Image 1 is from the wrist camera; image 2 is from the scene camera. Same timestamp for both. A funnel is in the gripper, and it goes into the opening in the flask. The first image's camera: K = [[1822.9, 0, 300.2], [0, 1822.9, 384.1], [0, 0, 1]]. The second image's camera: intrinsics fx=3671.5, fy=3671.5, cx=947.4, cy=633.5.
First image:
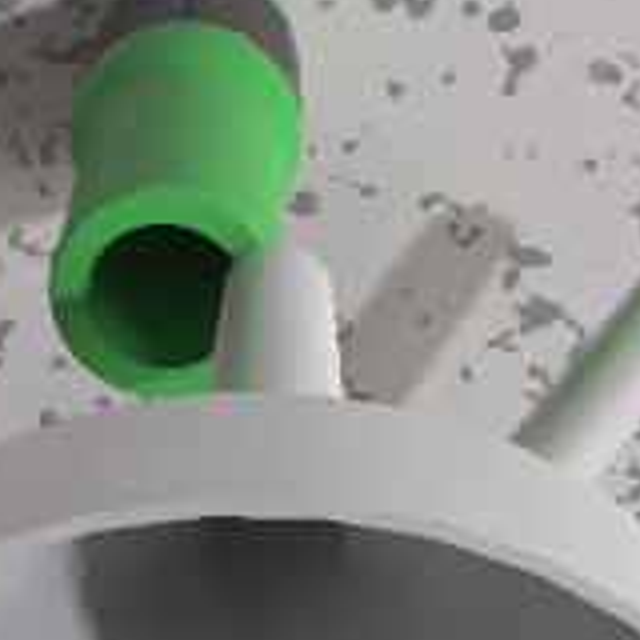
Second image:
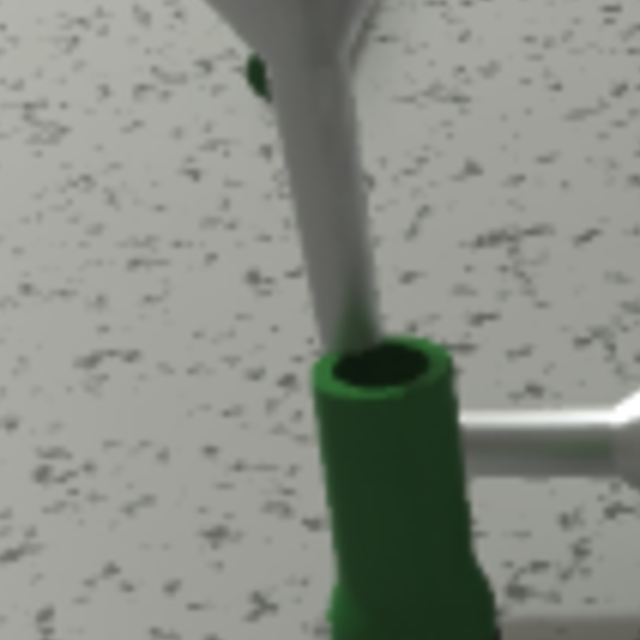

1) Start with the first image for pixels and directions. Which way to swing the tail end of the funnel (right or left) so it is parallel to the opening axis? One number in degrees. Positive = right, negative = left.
1
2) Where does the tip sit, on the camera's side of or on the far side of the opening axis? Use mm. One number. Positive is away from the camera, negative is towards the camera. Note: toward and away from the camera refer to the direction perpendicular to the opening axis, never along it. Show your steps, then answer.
The first image: tip at [277, 293], opening at [164, 297]
The second image: tip at [351, 338], opening at [381, 366]
Let g be the gap along the axis, d the offset away from the first image's camera, and s the offset to the right in the first image
s ≈ 10.1 mm
In the first image it looks -1.8 mm out along the axis: 0.41 g + 0.91 d - 0.07 s = -1.8
In the second image it looks 4.5 mm out along the axis: 0.9 g + 0.11 d + 0.43 s = 4.5
Solving: g = 0.3 mm, d = -1.4 mm
=> -1.4
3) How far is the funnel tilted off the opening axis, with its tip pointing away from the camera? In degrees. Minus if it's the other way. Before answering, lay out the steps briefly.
If it were straight, the funnel would be seen about 24° from end-on
It's seen about 22° from end-on
Its tail end leans 24 - 22 = 2° towards the camera, so its tip points away from the camera
=> 2
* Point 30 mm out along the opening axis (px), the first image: [142, 459]
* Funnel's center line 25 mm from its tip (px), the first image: [274, 414]
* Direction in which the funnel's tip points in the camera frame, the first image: [0.00, -0.42, 0.91]
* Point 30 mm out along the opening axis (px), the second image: [357, 178]
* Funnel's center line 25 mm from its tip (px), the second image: [327, 186]
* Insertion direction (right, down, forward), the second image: [0.03, 0.85, 0.52]
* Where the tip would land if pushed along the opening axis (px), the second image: [352, 340]
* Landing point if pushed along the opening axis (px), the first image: [277, 291]
